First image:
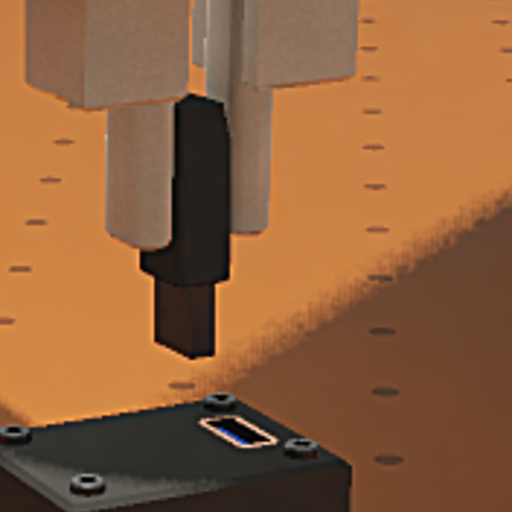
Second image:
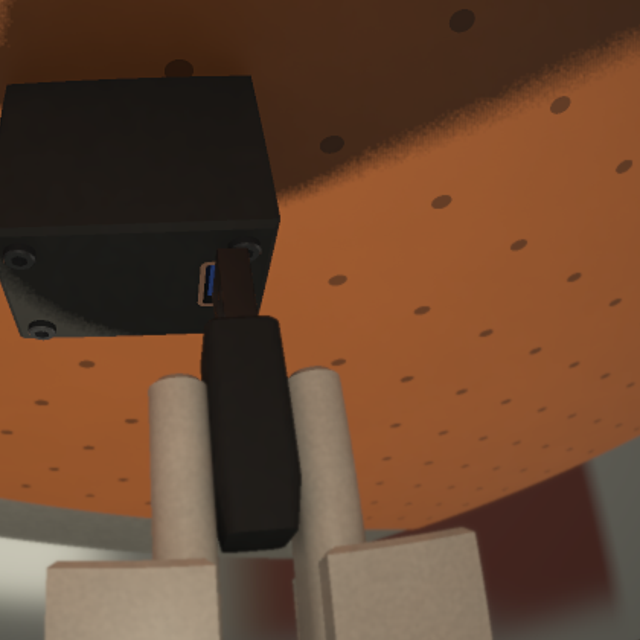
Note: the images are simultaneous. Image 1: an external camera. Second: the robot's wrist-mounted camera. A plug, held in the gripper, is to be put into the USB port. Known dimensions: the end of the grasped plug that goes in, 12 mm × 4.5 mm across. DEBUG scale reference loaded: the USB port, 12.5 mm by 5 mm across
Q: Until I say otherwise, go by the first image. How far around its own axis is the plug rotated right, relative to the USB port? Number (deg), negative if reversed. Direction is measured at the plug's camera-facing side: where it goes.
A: 0
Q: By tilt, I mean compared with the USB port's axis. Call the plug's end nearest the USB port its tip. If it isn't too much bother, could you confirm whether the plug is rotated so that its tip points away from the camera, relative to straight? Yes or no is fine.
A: No
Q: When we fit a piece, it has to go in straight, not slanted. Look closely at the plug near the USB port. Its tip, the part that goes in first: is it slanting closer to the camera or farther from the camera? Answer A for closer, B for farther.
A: A
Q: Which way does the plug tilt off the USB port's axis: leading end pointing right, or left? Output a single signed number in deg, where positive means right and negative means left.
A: +1
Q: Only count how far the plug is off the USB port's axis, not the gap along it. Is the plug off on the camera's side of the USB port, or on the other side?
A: the other side
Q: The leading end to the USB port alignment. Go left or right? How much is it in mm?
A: 8.7 mm right
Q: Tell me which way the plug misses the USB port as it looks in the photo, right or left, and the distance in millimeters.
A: Left, 8.7 millimeters
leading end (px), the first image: (184, 349)
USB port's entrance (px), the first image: (237, 431)
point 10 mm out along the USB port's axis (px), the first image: (239, 370)
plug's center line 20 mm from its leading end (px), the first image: (184, 226)
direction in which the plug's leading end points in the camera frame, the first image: [0.04, 0.95, 0.31]
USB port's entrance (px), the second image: (218, 284)
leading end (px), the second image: (229, 271)
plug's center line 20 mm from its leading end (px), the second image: (243, 394)
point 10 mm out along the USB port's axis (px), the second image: (223, 334)
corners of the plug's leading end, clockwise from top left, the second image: (216, 247), (248, 246), (240, 294), (211, 295)
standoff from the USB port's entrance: 8.6 mm
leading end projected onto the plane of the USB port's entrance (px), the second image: (223, 226)
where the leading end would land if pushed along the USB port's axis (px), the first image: (183, 400)
